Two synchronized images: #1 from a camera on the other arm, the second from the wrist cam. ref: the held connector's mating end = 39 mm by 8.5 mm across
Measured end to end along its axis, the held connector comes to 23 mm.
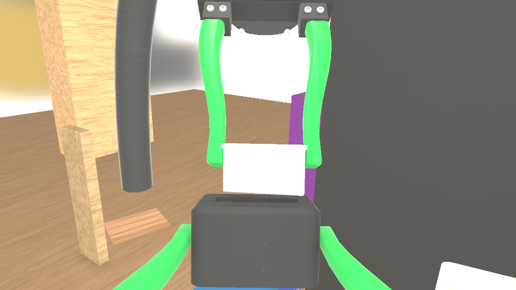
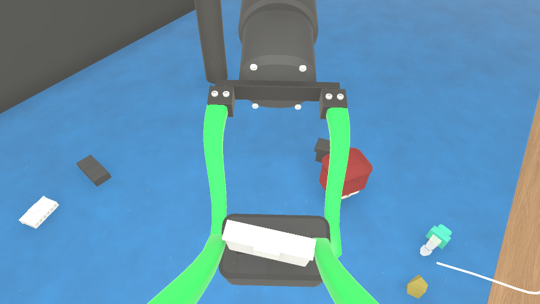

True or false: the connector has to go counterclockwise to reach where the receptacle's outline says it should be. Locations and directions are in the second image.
True.
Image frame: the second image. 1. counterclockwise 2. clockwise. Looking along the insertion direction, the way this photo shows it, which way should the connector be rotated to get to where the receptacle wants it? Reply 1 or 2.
1
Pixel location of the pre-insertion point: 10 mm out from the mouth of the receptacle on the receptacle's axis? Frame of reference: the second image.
[275, 241]
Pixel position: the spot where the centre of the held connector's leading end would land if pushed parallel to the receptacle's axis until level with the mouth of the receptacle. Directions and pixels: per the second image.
[268, 250]
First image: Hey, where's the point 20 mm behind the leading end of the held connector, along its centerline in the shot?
[264, 151]
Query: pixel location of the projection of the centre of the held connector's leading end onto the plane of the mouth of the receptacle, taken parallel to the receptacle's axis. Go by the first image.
[263, 199]
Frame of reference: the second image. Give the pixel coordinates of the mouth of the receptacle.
[275, 245]
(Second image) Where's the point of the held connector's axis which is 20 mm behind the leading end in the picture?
[268, 240]
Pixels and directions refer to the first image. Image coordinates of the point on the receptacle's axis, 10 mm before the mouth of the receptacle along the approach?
[257, 179]
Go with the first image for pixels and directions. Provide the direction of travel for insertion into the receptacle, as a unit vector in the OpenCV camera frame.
[-0.02, 1.00, 0.05]
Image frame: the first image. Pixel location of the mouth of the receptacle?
[256, 200]
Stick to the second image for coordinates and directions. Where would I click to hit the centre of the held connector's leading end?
[268, 249]
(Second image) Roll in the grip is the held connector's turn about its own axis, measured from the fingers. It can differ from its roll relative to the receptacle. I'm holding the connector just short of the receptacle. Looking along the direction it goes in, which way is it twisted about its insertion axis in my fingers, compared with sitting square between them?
Clockwise
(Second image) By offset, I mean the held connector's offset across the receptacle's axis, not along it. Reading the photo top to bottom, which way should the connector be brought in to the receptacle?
Toward the top
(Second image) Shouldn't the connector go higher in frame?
Yes
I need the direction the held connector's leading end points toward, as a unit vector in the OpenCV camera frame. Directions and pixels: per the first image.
[-0.01, 1.00, 0.05]
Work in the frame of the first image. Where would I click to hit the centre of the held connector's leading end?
[263, 192]
